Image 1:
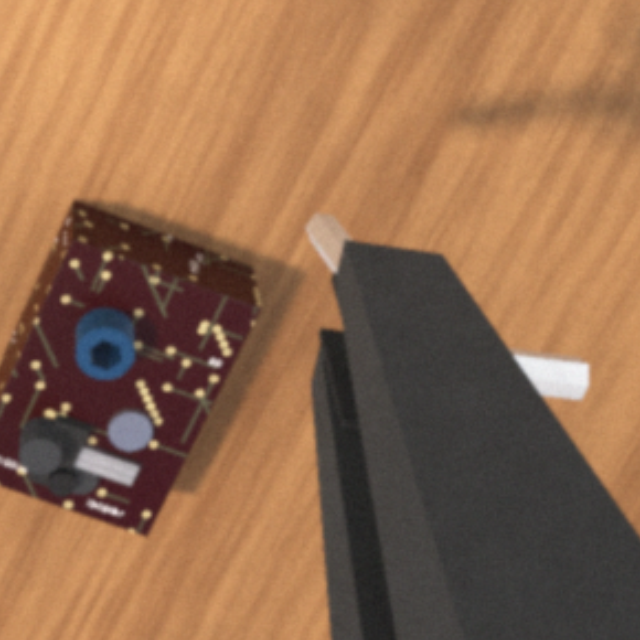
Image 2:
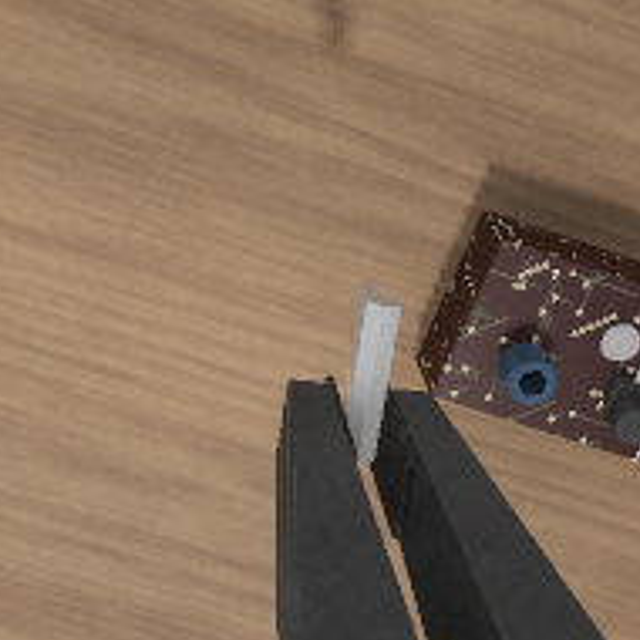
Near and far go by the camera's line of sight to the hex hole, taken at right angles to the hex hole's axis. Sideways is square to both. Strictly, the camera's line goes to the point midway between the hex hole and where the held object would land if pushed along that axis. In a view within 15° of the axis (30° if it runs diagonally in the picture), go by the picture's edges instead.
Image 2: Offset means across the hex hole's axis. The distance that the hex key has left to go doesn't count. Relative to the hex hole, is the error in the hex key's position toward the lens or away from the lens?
Toward the lens

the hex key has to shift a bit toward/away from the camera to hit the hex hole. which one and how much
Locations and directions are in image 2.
away, 34 mm

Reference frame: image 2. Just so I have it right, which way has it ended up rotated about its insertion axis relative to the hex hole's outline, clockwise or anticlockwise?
Anticlockwise

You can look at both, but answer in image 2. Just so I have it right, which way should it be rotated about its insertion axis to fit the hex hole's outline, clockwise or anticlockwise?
Clockwise

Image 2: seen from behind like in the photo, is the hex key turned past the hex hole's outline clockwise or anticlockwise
anticlockwise

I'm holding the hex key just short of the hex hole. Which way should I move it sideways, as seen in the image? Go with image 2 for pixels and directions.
Right.

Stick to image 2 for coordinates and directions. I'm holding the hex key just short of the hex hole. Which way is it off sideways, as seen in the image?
Left.

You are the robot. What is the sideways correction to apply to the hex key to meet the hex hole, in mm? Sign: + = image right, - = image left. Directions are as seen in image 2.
+15 mm

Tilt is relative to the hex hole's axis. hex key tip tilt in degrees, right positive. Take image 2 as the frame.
7

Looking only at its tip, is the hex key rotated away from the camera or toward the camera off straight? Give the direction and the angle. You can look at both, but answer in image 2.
Away from the camera, 8°

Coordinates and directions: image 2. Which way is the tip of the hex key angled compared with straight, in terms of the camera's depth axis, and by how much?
Away from the camera, 8°

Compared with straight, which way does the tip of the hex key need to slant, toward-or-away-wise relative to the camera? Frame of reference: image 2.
Toward the camera
